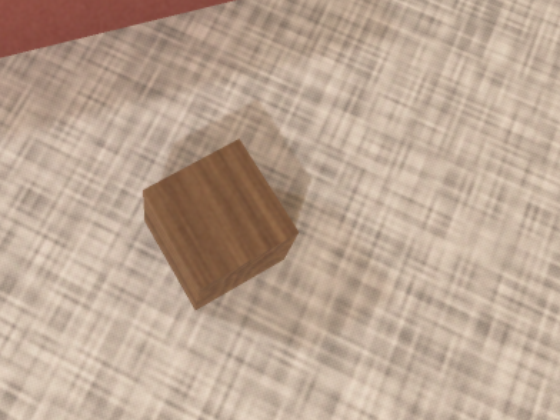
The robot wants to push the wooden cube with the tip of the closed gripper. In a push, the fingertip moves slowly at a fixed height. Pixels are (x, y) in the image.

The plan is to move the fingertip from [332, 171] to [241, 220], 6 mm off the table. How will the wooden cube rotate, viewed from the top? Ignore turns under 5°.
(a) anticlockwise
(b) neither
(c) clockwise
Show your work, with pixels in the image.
In the image, it goes mostly left.
The center of mass is at [216, 226]. Projected to the push's height, it's at [215, 234].
The push's line passes through the center of mass.
Pushing left, through the center of mass, slides it with almost no turn.
Answer: b
